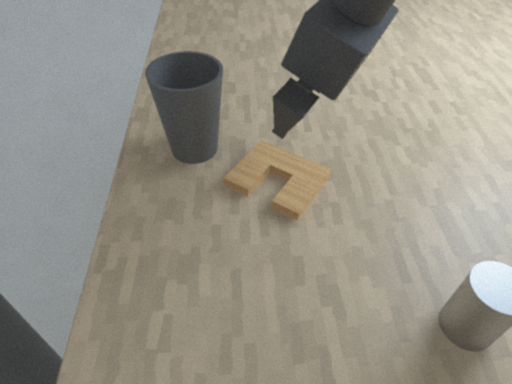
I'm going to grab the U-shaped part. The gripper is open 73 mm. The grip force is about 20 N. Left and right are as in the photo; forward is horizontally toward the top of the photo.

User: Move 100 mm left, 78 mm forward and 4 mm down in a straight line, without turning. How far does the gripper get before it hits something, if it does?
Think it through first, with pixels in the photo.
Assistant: Path of the gripper's tip: [298, 109] to [200, 69]
Height above the table: 78 mm to 74 mm
After 73 mm, a finger hits the cup at [214, 99].
Answer: About 73 mm
